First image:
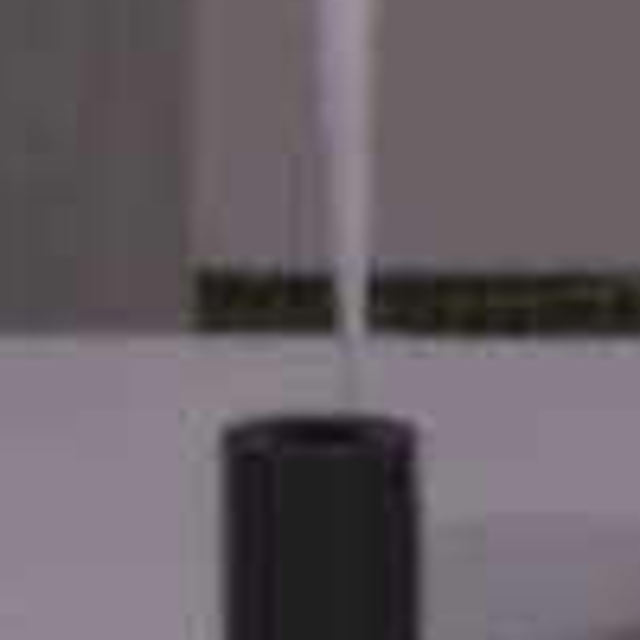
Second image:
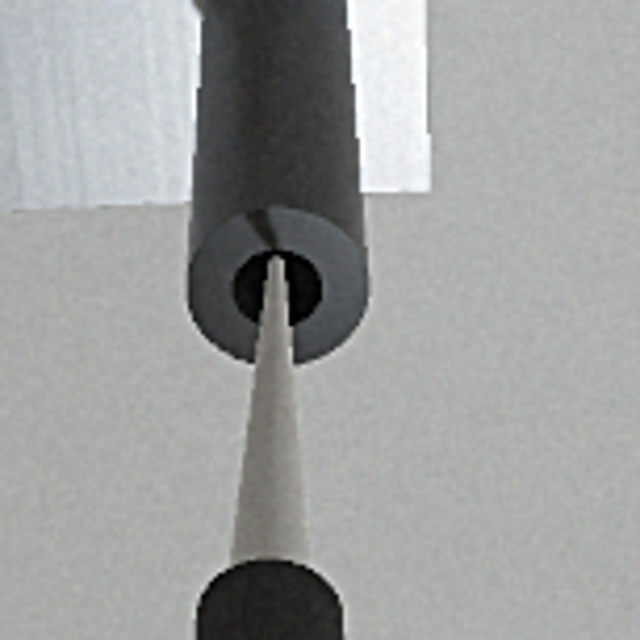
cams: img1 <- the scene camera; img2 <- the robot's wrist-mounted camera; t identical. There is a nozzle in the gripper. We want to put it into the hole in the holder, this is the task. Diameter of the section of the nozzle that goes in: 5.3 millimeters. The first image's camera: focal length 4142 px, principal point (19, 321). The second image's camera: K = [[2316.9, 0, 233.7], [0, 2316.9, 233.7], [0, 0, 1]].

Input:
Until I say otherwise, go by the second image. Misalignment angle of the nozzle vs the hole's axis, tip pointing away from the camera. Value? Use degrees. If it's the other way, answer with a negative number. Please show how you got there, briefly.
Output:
Tip at (276, 263)
30 mm back along its center line: (271, 514)
If it were straight, that would be at (277, 507)
The difference has a component of 7.1 px away from the camera
At about 13.57 px/mm, that's 7.1 / 13.57 = 0.5 mm
Its rear end leans asin(0.5 / 30) = 1° that way, so its tip points towards the camera
Final answer: -1
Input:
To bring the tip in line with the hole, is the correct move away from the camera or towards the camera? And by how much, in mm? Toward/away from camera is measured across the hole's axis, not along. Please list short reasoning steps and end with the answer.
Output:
The second image: tip at (276, 263), hole at (277, 289)
The first image: tip at (353, 402), hole at (319, 433)
Let g be the gap along the axis, d the offset away from the second image's camera, and s the offset to the right in the second image
s ≈ -0.1 mm
In the second image it looks -1.9 mm out along the axis: 0.5 g + 0.87 d = -1.9
In the first image it looks 2.1 mm out along the axis: 0.98 g - 0.14 d - 0.17 s = 2.1
Solving: g = 1.7 mm, d = -3.1 mm
Final answer: 3.1 mm away
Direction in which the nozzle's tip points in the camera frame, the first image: [0.04, 0.98, 0.19]
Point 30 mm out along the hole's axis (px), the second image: (279, 533)
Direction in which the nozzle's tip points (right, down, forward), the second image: [0.03, -0.50, 0.87]
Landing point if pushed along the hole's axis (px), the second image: (276, 252)
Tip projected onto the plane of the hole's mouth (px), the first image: (353, 426)
